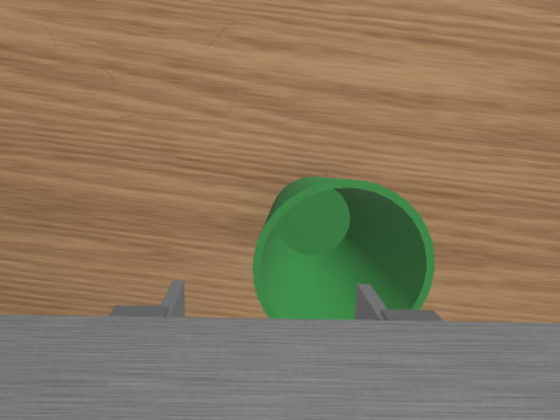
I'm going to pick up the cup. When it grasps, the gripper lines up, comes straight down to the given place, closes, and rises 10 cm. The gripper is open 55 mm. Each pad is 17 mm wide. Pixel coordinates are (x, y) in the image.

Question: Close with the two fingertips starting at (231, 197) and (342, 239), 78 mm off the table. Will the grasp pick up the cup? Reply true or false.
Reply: true
